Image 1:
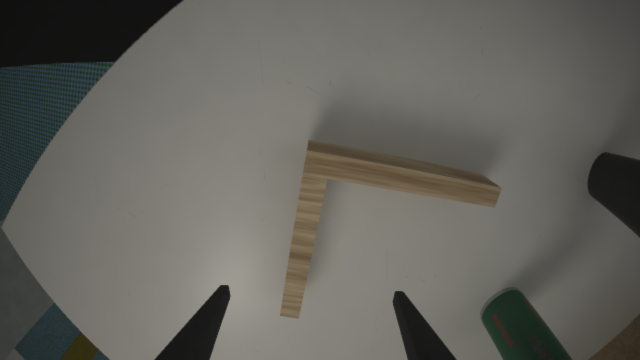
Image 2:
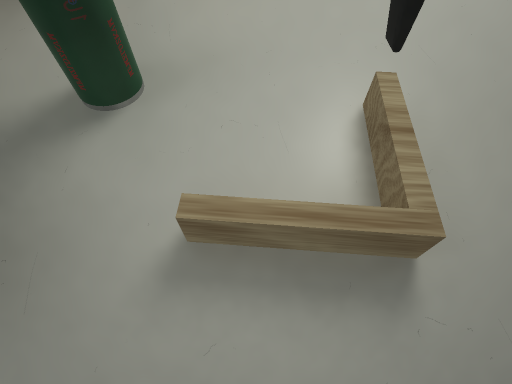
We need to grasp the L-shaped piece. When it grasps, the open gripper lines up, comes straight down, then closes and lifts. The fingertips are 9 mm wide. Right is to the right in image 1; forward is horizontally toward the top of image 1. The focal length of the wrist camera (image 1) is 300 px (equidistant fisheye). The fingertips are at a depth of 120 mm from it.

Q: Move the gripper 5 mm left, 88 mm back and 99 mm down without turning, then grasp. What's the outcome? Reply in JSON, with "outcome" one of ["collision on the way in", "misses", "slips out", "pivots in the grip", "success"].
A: {"outcome": "success"}

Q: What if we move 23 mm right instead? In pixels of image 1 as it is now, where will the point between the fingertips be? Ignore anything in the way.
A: (365, 295)

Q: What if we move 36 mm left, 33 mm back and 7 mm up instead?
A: (236, 352)
